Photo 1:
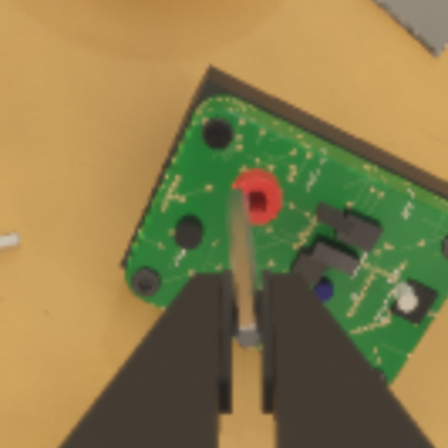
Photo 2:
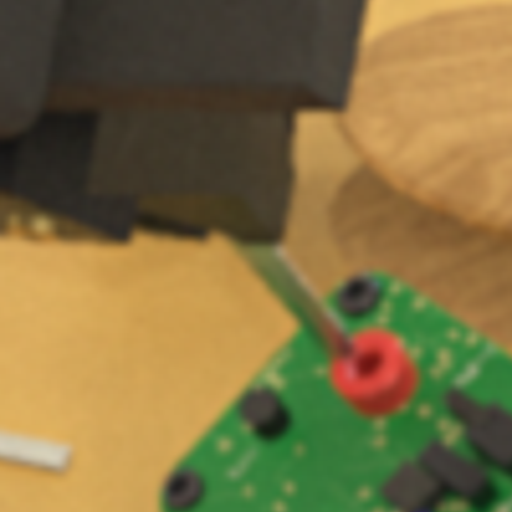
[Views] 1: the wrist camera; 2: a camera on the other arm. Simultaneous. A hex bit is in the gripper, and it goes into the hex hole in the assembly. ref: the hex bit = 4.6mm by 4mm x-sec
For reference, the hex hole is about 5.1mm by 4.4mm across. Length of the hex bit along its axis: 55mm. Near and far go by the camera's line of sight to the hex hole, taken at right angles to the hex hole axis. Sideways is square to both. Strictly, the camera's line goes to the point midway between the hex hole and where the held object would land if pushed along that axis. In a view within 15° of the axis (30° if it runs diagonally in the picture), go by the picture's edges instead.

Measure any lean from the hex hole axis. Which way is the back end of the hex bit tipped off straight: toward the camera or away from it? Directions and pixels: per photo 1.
The back end is tipped away from the camera.
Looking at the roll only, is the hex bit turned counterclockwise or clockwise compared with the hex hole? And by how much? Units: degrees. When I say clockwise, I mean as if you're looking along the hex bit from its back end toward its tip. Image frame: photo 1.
Unclear from this view: somewhere between 21° clockwise and 18° counterclockwise. A closer look or another angle would help.
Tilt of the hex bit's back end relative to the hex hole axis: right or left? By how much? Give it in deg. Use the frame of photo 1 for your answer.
right, 3°
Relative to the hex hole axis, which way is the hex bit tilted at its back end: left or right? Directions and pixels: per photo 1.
right
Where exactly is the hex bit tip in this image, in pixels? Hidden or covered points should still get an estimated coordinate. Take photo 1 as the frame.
[236, 196]
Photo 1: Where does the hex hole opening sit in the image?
[256, 202]
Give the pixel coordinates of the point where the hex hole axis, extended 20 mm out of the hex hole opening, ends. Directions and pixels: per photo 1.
[257, 236]
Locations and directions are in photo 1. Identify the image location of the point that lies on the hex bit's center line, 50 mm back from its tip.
[247, 320]
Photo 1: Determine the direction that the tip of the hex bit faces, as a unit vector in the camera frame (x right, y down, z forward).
[-0.04, -0.48, 0.88]
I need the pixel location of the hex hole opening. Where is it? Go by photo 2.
[365, 362]
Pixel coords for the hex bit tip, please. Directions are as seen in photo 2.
[342, 349]
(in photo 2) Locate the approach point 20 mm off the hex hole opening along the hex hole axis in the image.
[312, 288]
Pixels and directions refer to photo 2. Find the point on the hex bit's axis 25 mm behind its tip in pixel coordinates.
[275, 270]
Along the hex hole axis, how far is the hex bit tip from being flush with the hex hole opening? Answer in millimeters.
0.3 mm
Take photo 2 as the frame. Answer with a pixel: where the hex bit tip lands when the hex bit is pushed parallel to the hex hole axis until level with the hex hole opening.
[342, 350]
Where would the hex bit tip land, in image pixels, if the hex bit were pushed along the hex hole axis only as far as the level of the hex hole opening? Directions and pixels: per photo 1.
[236, 195]
